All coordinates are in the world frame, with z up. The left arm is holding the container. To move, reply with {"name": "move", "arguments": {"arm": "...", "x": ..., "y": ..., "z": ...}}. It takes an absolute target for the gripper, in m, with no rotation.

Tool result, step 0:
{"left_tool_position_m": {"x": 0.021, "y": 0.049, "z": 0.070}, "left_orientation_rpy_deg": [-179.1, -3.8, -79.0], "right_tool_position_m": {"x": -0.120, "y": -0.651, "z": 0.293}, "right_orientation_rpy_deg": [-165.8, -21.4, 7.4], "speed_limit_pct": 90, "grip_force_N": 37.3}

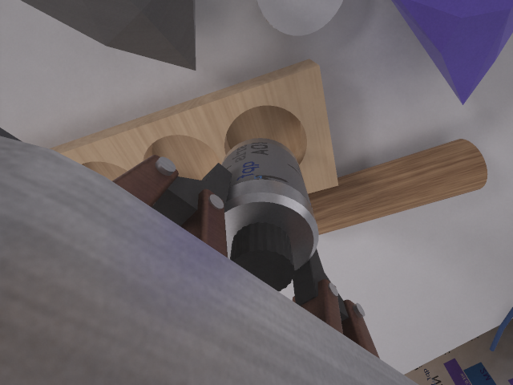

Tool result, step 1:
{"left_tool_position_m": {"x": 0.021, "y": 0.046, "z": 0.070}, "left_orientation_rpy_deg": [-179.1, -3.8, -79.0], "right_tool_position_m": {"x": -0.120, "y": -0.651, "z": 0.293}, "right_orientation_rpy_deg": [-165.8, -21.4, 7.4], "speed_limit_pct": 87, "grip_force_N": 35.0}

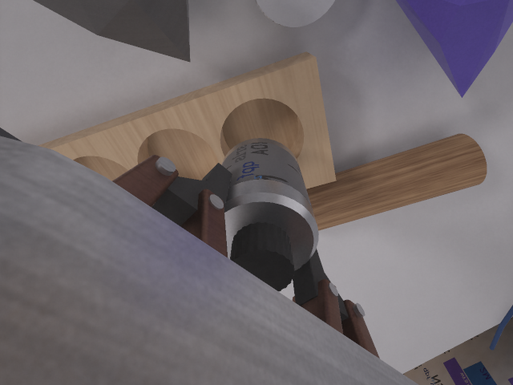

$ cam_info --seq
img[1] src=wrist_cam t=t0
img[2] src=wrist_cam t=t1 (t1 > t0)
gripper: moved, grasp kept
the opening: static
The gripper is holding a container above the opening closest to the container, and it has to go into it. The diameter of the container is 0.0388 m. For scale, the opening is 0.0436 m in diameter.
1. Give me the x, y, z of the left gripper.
{"x": 0.021, "y": 0.046, "z": 0.070}

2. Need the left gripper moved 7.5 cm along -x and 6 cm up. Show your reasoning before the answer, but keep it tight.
Now at {"x": 0.021, "y": 0.046, "z": 0.070}
Move by {"x": -0.075, "y": 0.000, "z": 0.060}
x: 0.021 - 0.075 = -0.054
y: 0.046 + 0.000 = 0.046
z: 0.070 + 0.060 = 0.130
=> {"name": "move", "arguments": {"arm": "left", "x": -0.054, "y": 0.046, "z": 0.130}}

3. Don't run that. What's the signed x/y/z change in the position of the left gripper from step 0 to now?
{"x": 0.000, "y": -0.003, "z": 0.000}
